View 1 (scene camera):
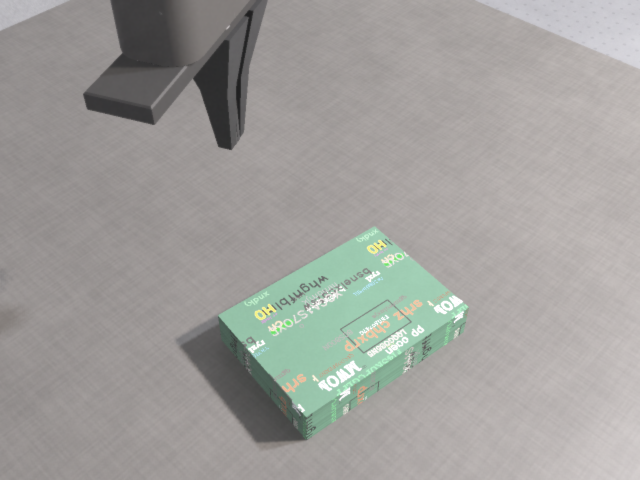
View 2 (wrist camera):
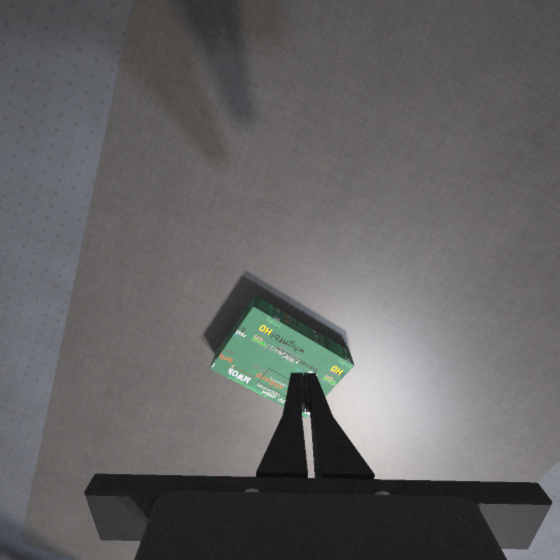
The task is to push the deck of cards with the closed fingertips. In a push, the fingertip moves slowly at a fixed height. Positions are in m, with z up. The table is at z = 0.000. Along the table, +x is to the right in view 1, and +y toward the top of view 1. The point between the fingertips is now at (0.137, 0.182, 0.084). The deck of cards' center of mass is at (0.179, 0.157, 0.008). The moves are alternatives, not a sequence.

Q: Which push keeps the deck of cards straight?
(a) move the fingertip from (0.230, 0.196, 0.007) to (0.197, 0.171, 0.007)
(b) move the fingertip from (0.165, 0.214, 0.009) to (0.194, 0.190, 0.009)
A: (a)

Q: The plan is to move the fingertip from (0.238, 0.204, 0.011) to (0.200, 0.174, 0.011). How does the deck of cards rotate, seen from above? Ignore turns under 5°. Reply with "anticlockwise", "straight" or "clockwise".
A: straight

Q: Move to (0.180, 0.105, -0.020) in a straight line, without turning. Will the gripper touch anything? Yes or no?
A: Yes

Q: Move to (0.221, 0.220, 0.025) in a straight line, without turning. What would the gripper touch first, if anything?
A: Nothing

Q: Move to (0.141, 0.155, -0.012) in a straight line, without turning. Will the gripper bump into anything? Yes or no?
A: Yes

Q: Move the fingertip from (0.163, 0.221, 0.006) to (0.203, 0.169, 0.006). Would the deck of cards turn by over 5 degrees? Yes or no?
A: Yes

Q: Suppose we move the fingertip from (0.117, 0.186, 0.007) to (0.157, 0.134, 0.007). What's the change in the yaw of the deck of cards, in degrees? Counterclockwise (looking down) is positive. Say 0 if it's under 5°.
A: 35

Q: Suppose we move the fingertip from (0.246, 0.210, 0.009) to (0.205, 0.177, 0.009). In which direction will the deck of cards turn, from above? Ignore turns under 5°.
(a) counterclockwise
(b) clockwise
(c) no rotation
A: c
